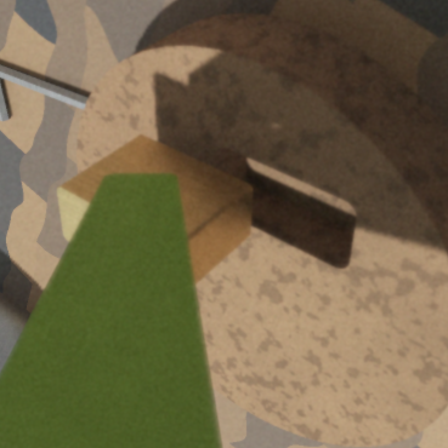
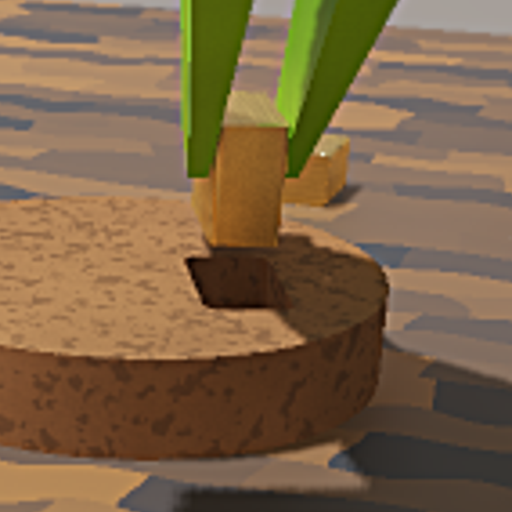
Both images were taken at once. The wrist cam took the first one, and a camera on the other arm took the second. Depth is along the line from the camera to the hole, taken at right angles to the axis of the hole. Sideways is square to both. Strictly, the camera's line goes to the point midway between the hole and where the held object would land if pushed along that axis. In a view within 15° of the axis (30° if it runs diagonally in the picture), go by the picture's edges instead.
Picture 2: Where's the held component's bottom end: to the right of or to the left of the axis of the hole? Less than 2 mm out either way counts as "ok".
ok

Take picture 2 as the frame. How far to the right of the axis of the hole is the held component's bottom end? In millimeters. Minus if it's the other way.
-1.5

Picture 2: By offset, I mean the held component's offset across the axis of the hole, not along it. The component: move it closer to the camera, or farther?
Closer

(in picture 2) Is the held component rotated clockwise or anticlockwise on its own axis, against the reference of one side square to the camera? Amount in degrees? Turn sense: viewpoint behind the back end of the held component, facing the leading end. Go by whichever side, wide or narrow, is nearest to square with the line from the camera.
Anticlockwise, 10 degrees

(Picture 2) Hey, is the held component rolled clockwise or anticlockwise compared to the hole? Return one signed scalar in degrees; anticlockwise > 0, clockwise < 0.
0
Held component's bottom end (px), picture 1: (193, 184)
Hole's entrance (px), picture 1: (280, 207)
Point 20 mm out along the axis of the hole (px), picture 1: (216, 265)
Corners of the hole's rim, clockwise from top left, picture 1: (215, 143), (358, 206), (348, 273), (215, 208)
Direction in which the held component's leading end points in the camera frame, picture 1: [0.60, -0.46, 0.65]
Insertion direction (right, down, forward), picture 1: [0.61, -0.47, 0.64]
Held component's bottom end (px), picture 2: (233, 224)
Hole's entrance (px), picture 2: (237, 282)
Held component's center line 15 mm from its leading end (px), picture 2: (240, 145)
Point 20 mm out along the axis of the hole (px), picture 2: (245, 173)
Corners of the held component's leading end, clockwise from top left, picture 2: (190, 203), (254, 205), (279, 247), (210, 245)
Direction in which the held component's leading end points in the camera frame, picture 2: [-0.04, 0.89, 0.46]
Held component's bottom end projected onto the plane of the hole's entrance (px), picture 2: (231, 255)
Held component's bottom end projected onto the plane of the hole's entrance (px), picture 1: (212, 170)

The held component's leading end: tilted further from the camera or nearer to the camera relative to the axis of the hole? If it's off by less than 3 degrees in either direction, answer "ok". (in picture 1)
ok
